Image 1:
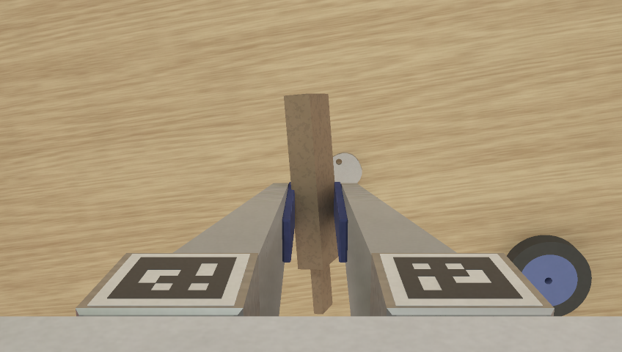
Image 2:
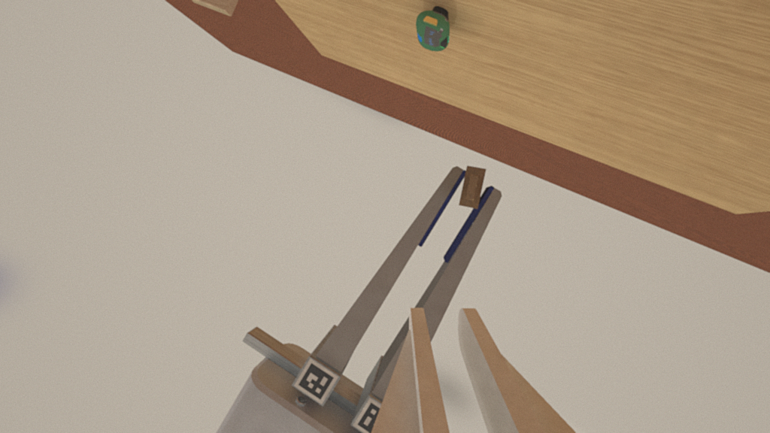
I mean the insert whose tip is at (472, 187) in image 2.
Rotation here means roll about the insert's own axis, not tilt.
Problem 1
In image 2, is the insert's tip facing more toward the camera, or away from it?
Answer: Toward
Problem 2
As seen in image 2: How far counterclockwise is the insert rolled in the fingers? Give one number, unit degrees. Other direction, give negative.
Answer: 20
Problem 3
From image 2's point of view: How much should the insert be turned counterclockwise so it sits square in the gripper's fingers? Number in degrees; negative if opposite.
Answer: -20
